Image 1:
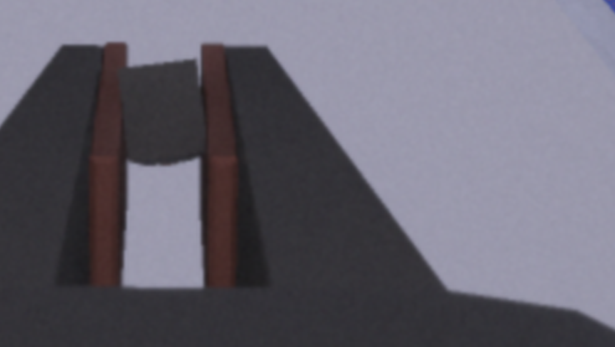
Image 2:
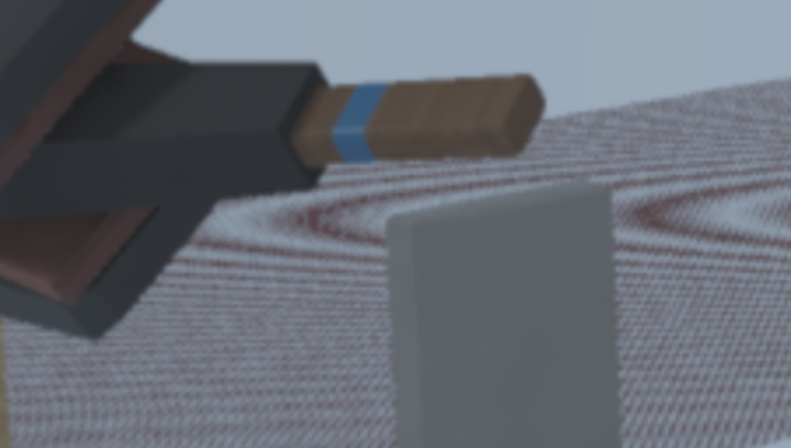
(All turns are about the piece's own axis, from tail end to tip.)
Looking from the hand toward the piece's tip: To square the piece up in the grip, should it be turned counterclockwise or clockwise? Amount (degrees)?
clockwise, 7°
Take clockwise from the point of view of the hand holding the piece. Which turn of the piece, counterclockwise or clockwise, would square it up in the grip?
clockwise
